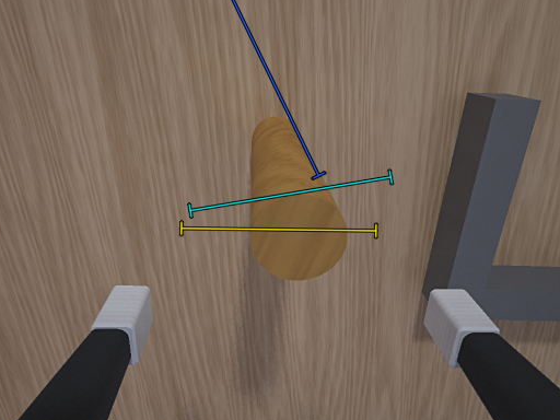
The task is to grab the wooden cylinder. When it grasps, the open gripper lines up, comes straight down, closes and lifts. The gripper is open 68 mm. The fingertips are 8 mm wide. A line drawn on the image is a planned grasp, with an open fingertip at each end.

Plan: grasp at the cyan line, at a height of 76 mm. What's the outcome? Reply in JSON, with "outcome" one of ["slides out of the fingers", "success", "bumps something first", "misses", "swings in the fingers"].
{"outcome": "success"}
